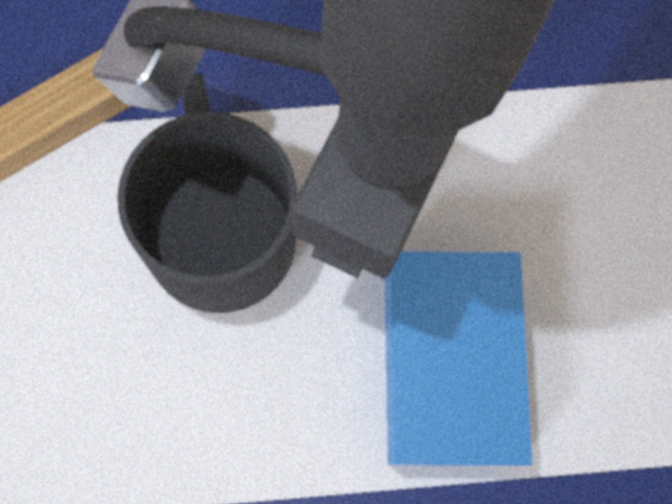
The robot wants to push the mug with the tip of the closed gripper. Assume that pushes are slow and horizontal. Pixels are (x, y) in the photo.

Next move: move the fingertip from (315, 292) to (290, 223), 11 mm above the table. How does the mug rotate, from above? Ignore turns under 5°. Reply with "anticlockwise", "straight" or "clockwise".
anticlockwise
